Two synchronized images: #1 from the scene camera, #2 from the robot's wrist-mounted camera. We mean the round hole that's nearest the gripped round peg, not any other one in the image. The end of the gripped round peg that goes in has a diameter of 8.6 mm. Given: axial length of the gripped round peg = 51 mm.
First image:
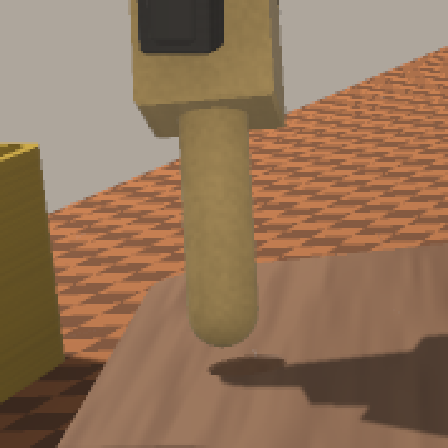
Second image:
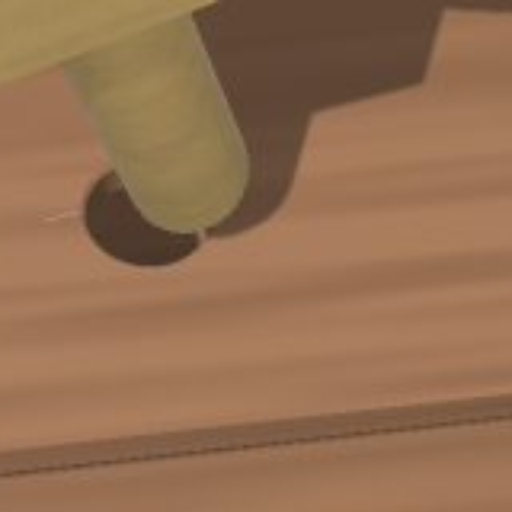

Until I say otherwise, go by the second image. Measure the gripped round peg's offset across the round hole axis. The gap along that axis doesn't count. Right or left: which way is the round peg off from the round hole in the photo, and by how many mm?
Right, 3.7 mm
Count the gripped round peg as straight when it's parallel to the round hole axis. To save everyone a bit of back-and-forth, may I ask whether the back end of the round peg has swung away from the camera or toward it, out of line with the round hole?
Toward
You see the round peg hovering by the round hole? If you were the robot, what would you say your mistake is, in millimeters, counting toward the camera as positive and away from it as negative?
+1.1 mm
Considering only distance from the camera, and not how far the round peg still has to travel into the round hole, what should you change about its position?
Move it farther from the camera
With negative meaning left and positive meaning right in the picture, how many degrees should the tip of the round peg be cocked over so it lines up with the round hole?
-21.1°
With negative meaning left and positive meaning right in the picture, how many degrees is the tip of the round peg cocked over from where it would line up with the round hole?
21.1°
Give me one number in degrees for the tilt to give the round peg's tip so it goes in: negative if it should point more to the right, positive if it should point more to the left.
+21.1°
